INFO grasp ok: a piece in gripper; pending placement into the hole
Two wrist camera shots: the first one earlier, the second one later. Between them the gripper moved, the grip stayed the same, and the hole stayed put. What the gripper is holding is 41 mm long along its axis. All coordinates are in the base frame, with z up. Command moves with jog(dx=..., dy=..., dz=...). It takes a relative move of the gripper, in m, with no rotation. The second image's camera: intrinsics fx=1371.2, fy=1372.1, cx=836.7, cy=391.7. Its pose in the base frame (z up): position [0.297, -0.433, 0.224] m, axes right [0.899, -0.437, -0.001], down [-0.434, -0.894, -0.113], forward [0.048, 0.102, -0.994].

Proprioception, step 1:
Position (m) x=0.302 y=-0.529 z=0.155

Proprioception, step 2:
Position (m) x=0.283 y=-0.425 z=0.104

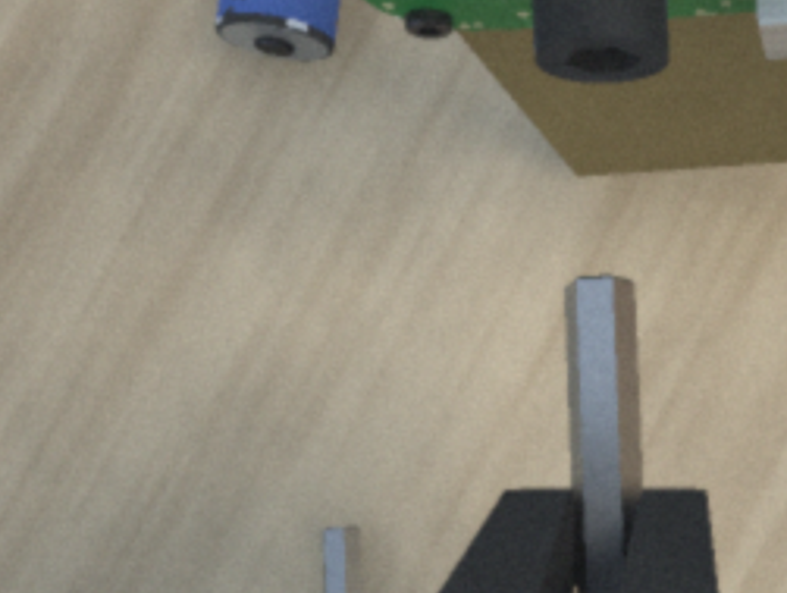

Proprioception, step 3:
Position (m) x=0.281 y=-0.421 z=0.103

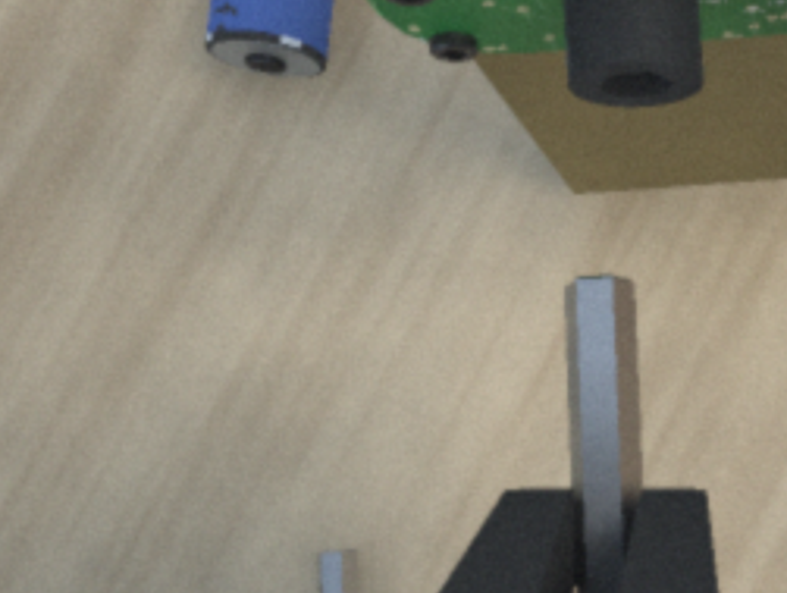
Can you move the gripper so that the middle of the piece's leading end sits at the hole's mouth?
jog(dx=0.011, dy=0.014, dz=0.002)
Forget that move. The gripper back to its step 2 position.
jog(dx=0.002, dy=-0.004, dz=0.001)
